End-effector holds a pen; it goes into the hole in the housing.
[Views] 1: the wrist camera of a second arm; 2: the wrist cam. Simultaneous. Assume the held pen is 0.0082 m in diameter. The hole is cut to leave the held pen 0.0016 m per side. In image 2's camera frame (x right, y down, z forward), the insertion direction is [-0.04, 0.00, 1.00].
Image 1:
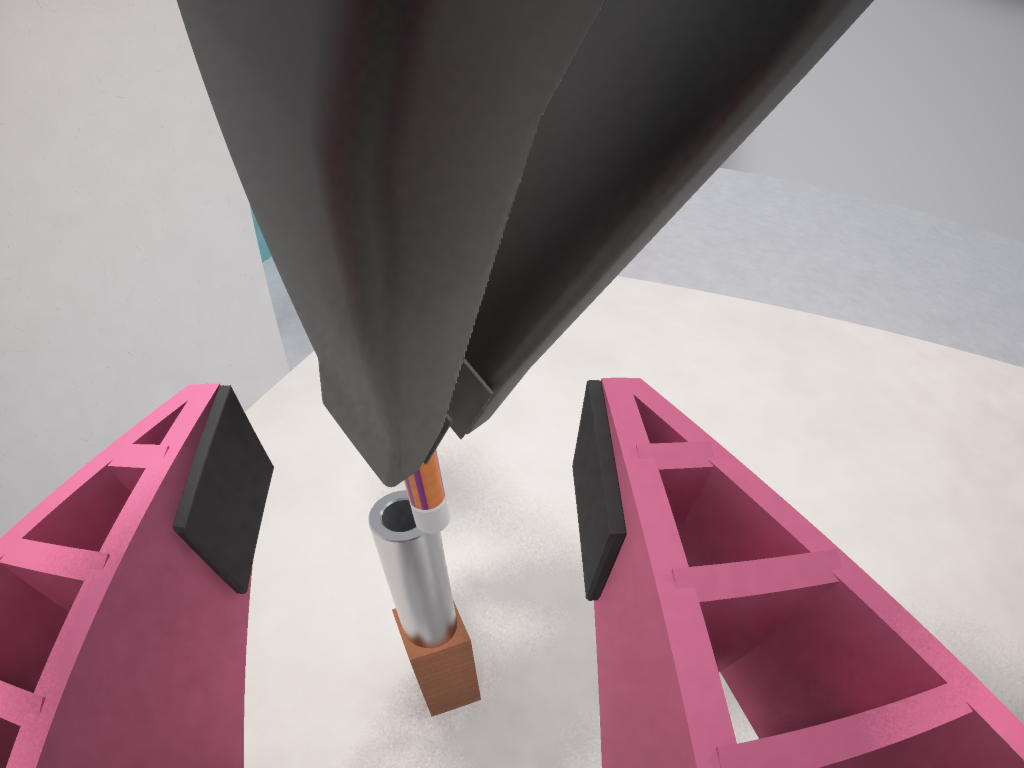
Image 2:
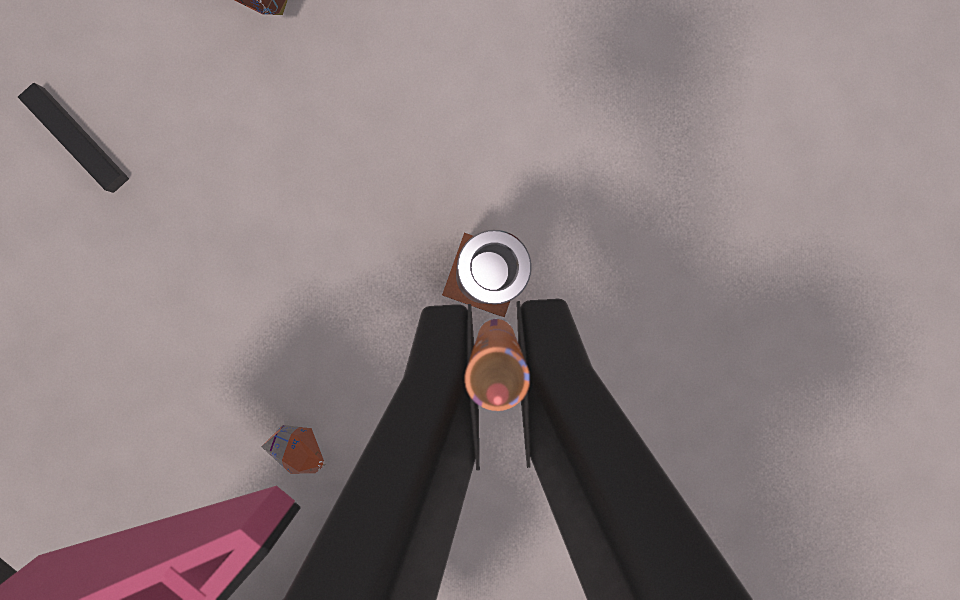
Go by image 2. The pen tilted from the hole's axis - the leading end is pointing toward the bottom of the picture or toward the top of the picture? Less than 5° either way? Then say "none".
none
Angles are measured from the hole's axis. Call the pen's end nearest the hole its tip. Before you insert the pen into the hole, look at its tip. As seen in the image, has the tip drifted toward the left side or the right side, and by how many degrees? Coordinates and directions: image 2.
The right side, 3.2 degrees
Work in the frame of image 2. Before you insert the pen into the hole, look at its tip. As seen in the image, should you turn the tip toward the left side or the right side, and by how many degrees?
The left side, 3.2 degrees
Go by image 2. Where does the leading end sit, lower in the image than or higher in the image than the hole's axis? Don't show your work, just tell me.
lower
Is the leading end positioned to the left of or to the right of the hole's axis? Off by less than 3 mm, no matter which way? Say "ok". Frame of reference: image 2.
ok
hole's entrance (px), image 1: [402, 514]
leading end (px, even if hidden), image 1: [433, 522]
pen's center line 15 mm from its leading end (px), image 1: [423, 480]
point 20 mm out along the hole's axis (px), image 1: [390, 460]
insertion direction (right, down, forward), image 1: [0.02, 0.81, 0.59]
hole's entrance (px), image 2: [494, 267]
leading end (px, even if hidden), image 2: [496, 334]
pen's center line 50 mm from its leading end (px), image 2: [496, 355]
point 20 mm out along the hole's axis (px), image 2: [499, 263]
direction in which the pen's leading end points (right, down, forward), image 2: [0.02, -0.03, 1.00]
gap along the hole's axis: 11.5 mm
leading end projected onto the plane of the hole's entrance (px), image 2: [493, 332]
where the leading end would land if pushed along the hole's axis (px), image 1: [438, 551]
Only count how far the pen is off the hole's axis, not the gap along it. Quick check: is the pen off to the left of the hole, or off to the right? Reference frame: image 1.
It's off to the right.
